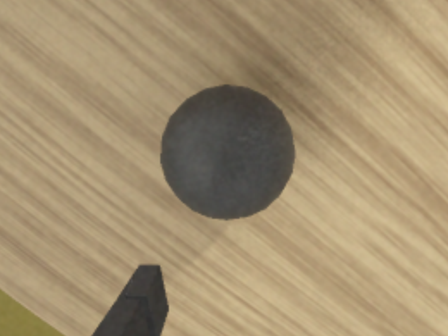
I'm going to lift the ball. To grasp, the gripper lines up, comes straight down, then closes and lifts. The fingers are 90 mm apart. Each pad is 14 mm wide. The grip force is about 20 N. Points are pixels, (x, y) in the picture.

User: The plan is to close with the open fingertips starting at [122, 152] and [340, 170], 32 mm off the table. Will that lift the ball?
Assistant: Yes
